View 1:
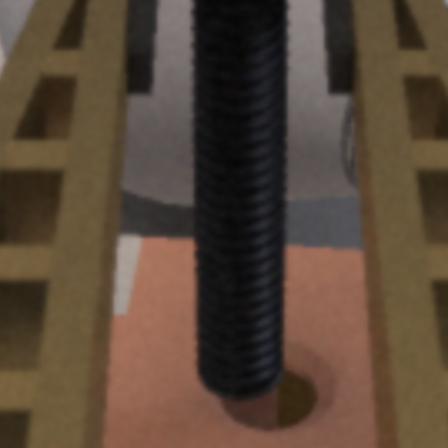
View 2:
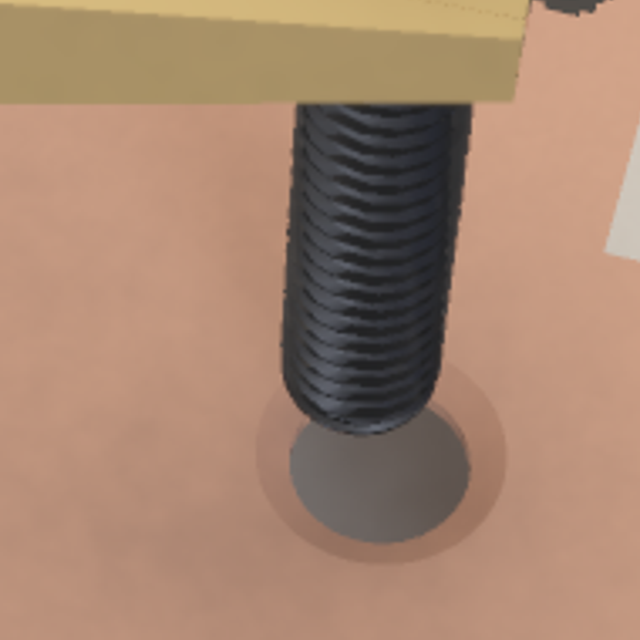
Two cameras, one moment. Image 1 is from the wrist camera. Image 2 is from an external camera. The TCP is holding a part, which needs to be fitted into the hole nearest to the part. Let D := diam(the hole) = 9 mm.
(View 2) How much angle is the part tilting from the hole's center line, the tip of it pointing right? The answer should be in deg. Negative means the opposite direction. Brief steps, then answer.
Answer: Tip at [359, 369]
20 mm back along its center line: [380, 148]
If it were straight, that would be at [380, 148]
The difference has a component of 0.0 px left
At about 22.19 px/mm, that's 0.0 / 22.19 = 0.0 mm
Its back end leans asin(0.0 / 20) = 0° that way
Answer: 0
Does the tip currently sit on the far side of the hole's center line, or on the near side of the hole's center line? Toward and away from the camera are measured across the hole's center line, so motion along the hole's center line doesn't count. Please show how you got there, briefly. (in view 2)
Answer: View 2: tip at [359, 369], hole at [381, 452]
View 1: tip at [240, 371], hole at [268, 385]
Let g be the gap along the axis, d the offset away from view 2's camera, and s the offset to the right in view 2
s ≈ -1.4 mm
In view 2 it looks 3.9 mm out along the axis: 0.48 g + 0.87 d + 0.01 s = 3.9
In view 1 it looks 1.2 mm out along the axis: 0.71 g - 0.06 d + 0.7 s = 1.2
Solving: g = 3.3 mm, d = 2.7 mm
Answer: far side
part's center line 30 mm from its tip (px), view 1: [240, 101]
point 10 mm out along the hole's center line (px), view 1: [269, 302]
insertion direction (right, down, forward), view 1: [0.00, 0.87, 0.49]
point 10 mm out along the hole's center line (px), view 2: [391, 350]
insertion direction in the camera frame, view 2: [-0.02, 0.43, 0.90]
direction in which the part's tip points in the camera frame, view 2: [-0.02, 0.43, 0.90]
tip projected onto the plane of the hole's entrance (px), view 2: [356, 402]
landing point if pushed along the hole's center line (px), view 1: [240, 398]
